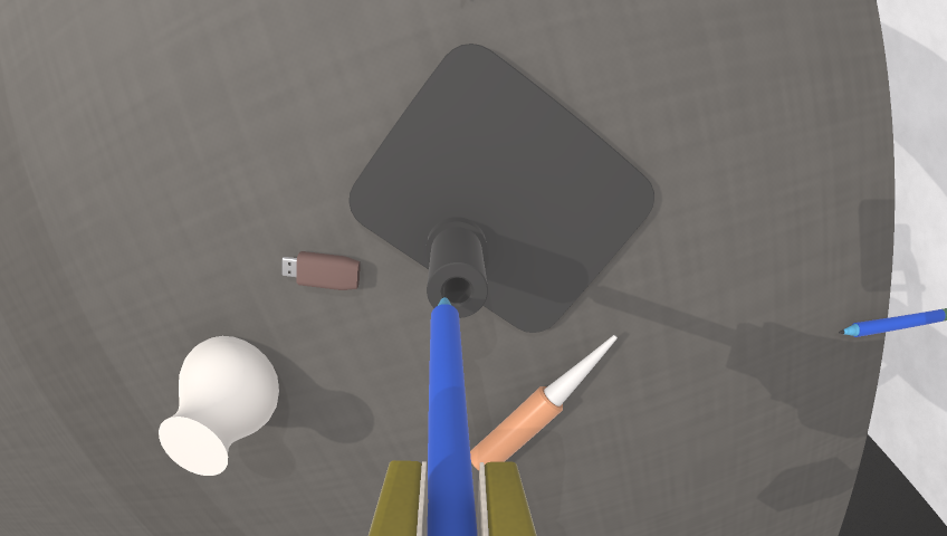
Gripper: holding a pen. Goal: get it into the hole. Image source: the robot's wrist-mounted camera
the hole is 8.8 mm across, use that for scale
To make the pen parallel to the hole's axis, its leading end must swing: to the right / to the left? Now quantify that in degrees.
right, 1°
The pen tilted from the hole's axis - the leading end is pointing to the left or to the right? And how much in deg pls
left, 1°
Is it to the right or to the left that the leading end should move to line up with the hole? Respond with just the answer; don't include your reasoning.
right
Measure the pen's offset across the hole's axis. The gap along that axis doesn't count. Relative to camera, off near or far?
Far
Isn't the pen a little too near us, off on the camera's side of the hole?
No
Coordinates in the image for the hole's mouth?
(457, 291)
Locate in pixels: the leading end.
(444, 296)
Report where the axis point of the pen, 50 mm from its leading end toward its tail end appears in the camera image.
(447, 392)
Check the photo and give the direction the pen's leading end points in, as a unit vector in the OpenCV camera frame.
[-0.06, -0.38, 0.92]
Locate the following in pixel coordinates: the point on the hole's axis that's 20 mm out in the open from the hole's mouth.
(458, 322)
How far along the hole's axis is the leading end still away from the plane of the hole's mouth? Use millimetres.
0 mm
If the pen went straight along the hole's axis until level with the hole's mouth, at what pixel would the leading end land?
(444, 296)
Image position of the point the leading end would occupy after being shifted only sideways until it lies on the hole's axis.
(457, 291)
